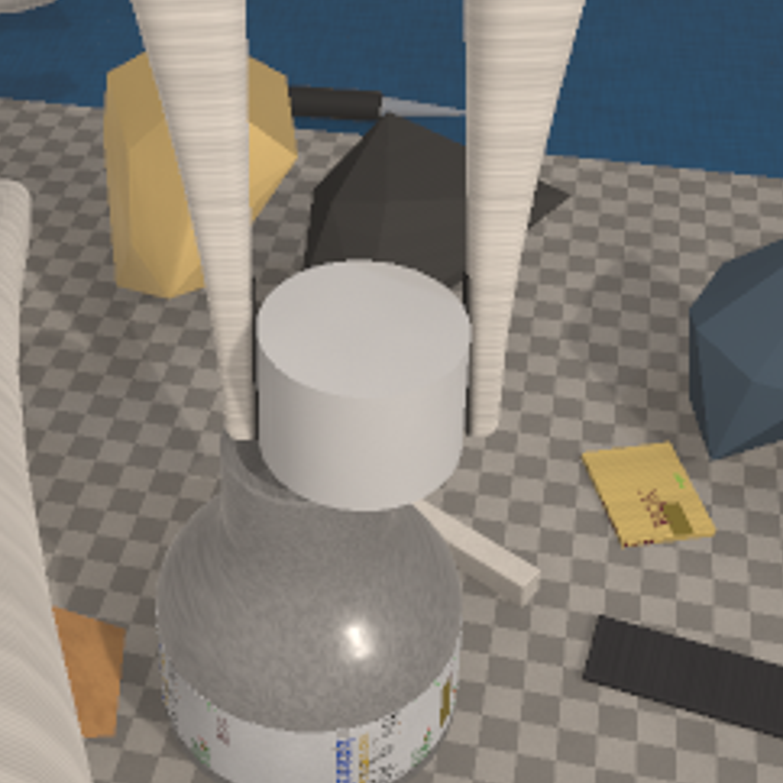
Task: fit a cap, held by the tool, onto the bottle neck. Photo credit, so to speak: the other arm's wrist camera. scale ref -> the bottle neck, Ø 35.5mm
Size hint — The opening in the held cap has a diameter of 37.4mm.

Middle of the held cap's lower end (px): (360,437)
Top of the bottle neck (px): (307,439)
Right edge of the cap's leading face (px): (462,439)
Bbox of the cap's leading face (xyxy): [259, 370, 462, 511]
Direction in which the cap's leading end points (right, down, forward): [0.01, 0.84, 0.54]
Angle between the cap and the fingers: 26°
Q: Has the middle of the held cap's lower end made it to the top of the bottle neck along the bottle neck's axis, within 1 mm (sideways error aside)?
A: Yes
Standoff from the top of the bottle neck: 0.3 mm
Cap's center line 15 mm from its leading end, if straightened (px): (361,380)
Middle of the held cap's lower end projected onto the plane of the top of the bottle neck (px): (360,438)
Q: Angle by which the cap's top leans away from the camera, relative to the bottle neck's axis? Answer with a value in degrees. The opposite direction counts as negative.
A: 0
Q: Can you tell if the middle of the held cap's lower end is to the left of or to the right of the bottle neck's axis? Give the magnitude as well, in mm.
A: Right, 10.5 mm
